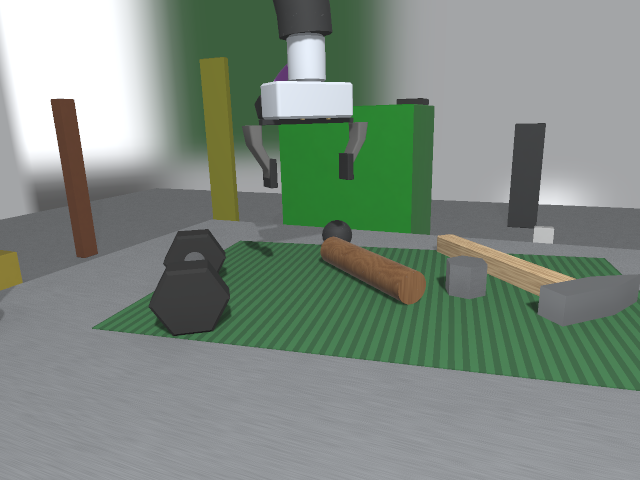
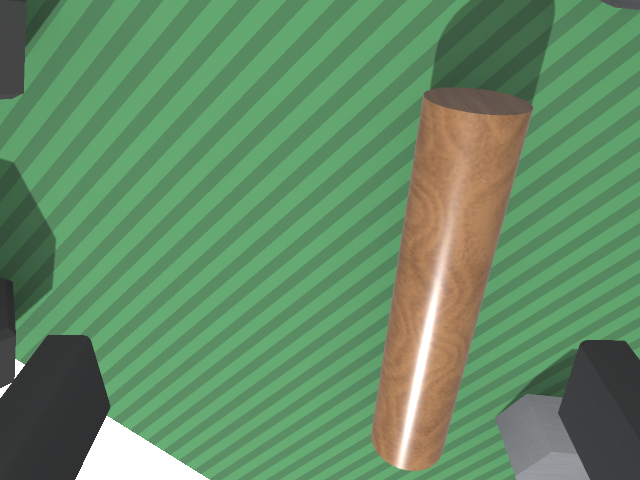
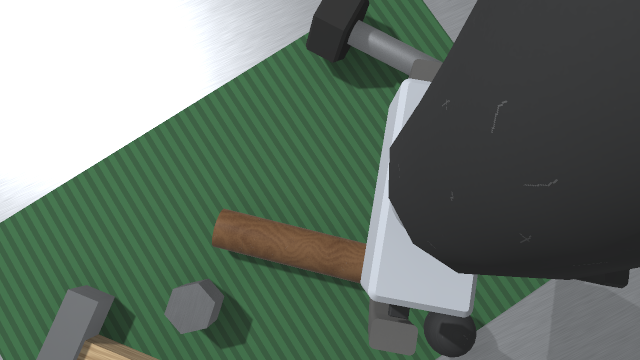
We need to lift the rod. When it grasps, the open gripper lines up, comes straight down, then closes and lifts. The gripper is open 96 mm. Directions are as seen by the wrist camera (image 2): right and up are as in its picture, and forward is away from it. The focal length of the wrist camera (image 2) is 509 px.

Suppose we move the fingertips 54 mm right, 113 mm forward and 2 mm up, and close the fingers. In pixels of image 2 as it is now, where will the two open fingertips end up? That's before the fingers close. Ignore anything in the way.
(340, 299) and (565, 300)

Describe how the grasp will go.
It's held firmly, and lifts cleanly.

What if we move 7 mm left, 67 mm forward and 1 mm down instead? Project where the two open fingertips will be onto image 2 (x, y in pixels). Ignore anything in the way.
(165, 325) and (450, 327)
